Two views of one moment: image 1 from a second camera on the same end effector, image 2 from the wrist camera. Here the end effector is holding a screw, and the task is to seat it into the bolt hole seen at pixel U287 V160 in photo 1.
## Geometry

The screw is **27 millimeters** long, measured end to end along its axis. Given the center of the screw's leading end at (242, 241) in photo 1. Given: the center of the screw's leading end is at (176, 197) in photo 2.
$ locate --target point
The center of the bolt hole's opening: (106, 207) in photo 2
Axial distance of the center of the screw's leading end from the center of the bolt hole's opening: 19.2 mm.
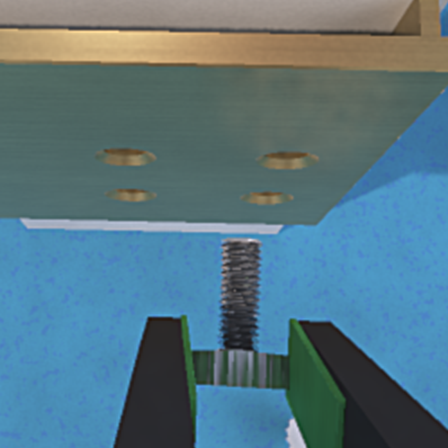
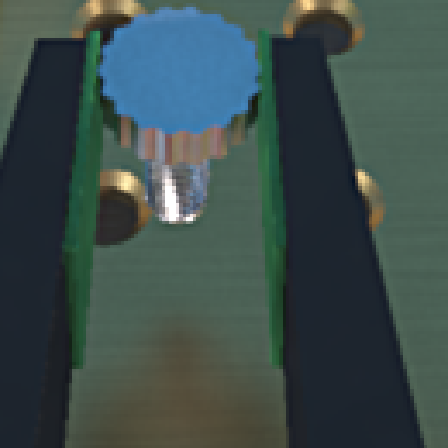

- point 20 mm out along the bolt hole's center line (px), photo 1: (287, 256)
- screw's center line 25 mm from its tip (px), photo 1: (237, 376)
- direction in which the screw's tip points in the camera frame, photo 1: [0.06, -0.98, 0.19]
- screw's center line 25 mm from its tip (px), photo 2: (180, 78)
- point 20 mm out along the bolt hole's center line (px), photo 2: (99, 125)
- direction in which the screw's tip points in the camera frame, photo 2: [-0.03, 0.65, 0.76]
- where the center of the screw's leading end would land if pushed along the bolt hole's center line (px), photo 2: (178, 273)
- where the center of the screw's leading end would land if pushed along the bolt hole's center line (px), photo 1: (242, 143)
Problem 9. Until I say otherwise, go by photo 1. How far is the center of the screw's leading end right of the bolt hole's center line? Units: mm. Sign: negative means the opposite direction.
-8.8
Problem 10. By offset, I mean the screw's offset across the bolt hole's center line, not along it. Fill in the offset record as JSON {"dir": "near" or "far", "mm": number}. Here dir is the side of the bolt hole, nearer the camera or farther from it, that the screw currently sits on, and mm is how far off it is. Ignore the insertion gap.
{"dir": "near", "mm": 12.3}
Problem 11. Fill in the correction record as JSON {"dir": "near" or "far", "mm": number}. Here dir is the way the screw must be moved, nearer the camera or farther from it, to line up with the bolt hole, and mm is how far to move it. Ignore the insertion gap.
{"dir": "far", "mm": 12.3}
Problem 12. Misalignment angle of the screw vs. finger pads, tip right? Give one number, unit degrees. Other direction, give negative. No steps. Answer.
2
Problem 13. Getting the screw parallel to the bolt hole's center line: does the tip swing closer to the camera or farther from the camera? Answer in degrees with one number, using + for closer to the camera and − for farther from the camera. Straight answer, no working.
0
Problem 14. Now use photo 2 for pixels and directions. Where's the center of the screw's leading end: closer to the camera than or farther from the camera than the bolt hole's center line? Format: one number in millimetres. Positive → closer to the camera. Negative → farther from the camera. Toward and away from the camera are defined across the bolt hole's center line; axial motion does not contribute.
11.7
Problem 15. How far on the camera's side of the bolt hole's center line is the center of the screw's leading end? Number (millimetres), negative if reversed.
11.7
